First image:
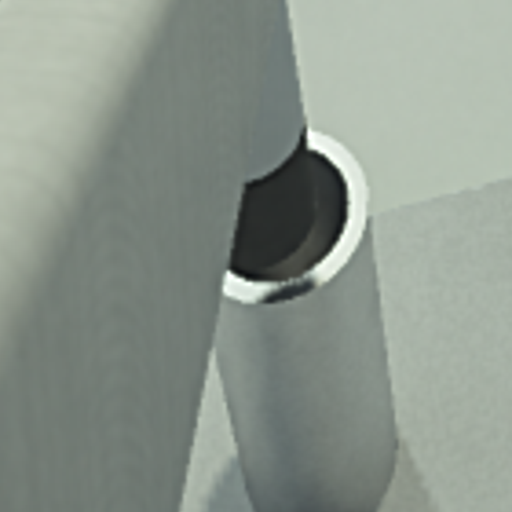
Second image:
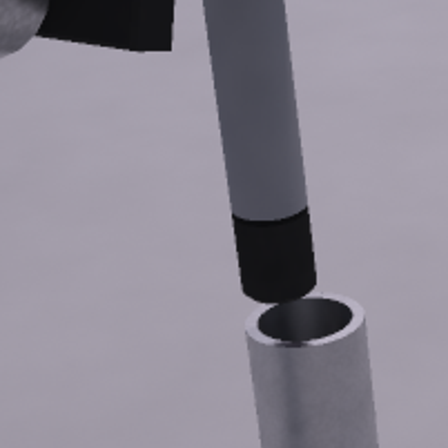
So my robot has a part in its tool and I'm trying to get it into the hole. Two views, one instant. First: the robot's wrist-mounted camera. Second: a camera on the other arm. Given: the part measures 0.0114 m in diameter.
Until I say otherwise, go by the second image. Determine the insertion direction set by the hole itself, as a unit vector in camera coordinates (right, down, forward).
[0.01, 0.89, 0.46]

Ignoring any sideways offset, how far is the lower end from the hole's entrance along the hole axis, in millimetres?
7.7 mm

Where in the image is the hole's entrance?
(305, 319)

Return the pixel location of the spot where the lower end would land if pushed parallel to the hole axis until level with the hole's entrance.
(285, 334)

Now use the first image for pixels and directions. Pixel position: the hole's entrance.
(278, 211)

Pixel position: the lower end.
(260, 218)

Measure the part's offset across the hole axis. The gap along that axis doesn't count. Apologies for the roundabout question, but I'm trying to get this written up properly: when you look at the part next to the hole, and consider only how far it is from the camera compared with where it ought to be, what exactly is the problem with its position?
It's too close to the camera

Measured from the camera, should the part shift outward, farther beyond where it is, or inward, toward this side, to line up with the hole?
Outward

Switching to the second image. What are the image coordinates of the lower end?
(280, 290)

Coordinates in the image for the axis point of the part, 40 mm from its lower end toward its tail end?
(249, 44)

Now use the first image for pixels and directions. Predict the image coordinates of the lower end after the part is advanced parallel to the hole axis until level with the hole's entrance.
(269, 263)

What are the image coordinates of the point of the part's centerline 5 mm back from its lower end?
(255, 187)

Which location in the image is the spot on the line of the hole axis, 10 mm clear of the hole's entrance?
(268, 151)
